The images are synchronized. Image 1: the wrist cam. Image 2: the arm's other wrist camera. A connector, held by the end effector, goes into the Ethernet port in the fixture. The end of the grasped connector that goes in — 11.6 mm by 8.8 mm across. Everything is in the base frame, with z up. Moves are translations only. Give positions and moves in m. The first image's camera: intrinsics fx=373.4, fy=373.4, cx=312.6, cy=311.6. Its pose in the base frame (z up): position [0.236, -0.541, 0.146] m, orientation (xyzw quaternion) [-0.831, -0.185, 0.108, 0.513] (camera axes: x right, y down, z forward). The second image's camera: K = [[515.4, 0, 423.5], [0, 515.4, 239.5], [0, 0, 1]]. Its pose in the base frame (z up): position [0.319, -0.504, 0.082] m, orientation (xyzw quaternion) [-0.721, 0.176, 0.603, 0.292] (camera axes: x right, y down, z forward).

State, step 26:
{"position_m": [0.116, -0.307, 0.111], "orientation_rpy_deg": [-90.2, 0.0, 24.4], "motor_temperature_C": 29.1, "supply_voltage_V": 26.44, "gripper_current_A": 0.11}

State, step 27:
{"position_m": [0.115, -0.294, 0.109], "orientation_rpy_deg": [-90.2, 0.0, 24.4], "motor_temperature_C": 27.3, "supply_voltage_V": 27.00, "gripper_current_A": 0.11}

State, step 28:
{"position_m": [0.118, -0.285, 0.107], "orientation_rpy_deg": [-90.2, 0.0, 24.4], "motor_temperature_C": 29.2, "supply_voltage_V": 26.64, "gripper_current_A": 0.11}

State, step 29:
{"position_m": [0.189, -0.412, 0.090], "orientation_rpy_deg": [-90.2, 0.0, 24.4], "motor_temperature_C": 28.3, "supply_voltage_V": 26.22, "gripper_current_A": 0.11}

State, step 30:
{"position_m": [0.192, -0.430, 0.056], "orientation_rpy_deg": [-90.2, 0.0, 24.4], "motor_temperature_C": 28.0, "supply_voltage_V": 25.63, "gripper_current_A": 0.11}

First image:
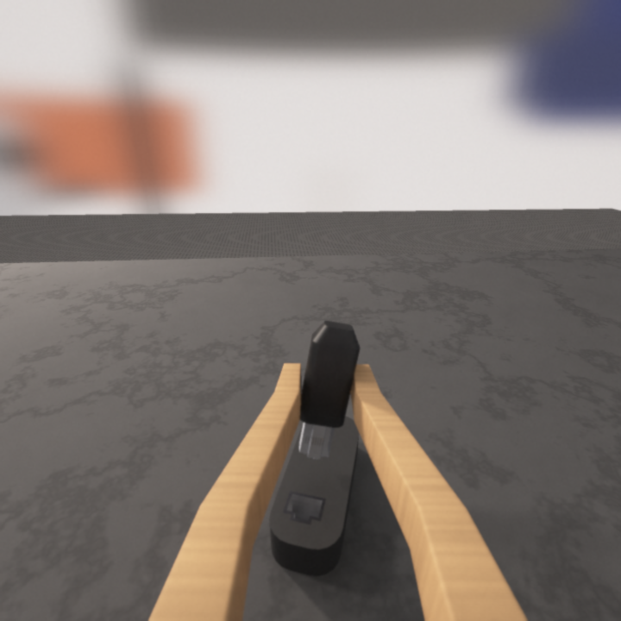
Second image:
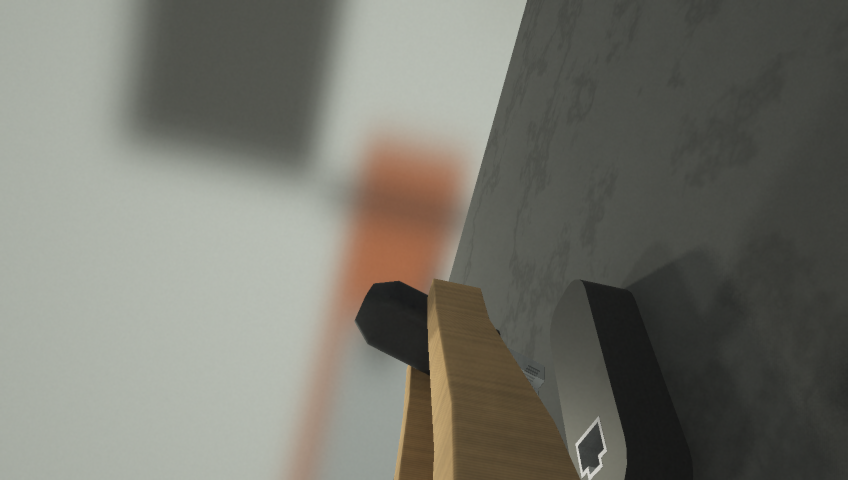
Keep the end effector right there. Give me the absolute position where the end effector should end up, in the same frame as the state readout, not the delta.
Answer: [0.192, -0.430, 0.056]
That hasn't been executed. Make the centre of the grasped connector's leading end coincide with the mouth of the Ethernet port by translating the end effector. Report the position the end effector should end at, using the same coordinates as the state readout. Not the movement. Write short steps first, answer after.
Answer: Now at [0.192, -0.430, 0.056]
Move by [0.003, -0.015, -0.013]
x: 0.192 + 0.003 = 0.195
y: -0.430 - 0.015 = -0.445
z: 0.056 - 0.013 = 0.043
Answer: [0.195, -0.445, 0.043]
